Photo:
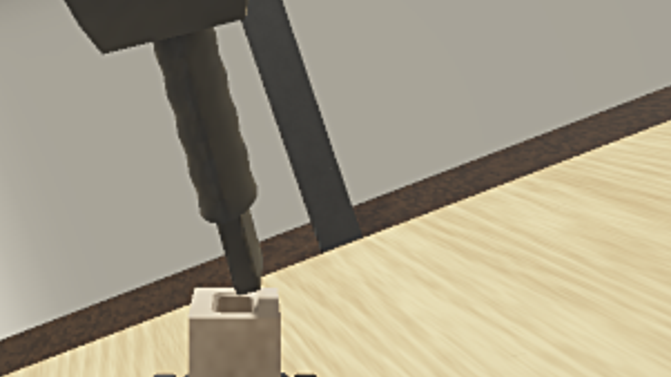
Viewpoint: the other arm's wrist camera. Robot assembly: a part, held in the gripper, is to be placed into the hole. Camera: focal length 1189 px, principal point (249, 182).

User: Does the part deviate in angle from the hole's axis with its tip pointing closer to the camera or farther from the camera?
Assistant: farther
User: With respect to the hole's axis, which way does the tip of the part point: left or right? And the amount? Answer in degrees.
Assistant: right, 14 degrees
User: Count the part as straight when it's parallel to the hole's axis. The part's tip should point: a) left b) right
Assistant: a
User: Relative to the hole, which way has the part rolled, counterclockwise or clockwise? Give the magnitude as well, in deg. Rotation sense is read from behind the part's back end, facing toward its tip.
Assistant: clockwise, 4 degrees
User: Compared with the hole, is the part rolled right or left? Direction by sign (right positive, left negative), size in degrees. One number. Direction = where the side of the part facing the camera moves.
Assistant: -4
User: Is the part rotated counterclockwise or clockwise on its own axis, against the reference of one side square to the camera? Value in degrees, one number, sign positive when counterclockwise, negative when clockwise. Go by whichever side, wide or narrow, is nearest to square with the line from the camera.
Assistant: -8
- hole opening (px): (235, 301)
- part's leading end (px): (250, 276)
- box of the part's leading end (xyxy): [236, 258, 263, 296]
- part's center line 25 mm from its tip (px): (187, 50)
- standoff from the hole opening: 2.8 mm
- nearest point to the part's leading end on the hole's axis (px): (235, 276)
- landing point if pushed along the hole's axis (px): (250, 302)
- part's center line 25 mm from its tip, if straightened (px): (250, 38)
